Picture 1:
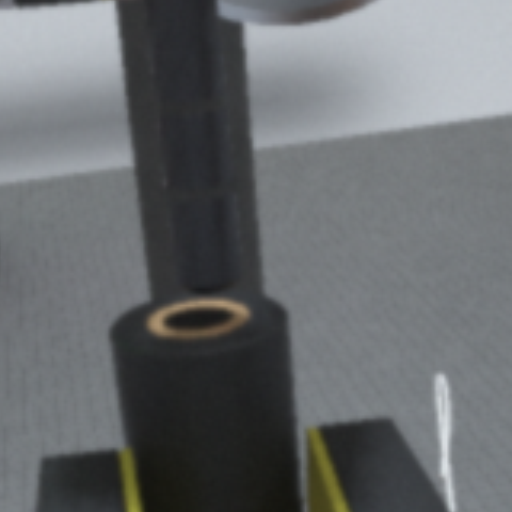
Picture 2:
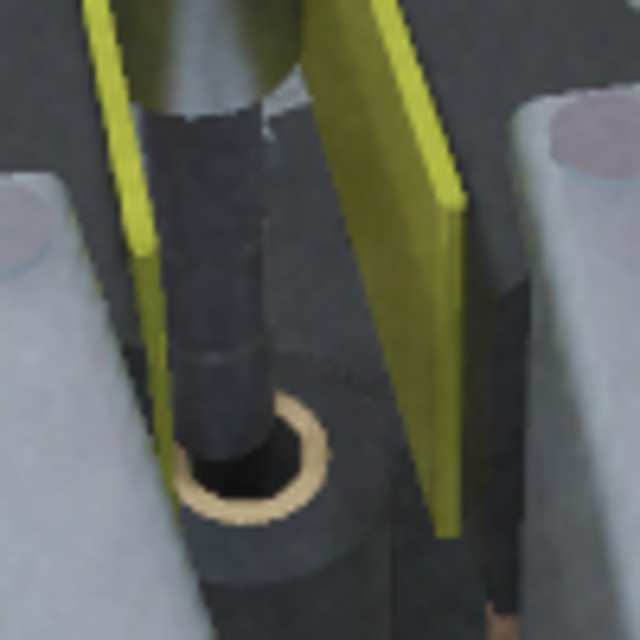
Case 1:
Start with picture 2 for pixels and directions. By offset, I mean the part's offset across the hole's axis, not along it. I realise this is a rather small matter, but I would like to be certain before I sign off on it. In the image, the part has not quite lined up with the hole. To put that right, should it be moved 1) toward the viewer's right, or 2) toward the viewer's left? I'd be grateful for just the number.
1
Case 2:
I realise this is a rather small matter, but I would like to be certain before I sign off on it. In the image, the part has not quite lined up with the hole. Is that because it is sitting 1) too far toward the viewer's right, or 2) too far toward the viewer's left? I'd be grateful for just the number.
2
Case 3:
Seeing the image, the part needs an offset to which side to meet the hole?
The right
